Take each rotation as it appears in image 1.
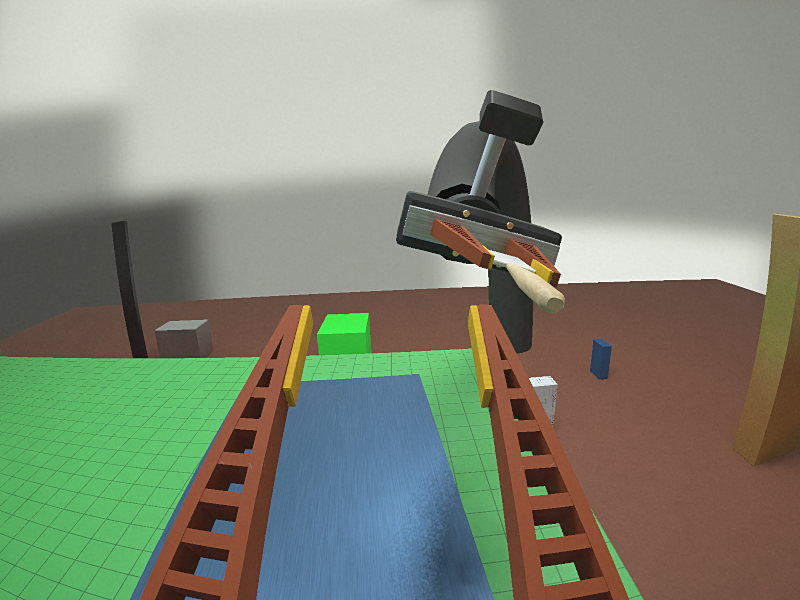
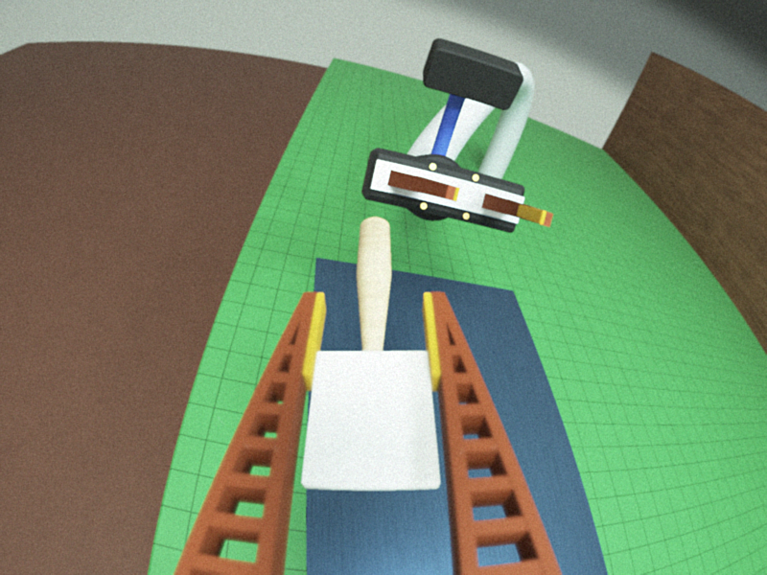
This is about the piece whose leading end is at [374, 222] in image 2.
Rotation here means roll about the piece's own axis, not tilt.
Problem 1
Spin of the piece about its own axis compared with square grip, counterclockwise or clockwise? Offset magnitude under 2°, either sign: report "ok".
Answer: ok
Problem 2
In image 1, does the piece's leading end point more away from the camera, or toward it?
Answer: toward
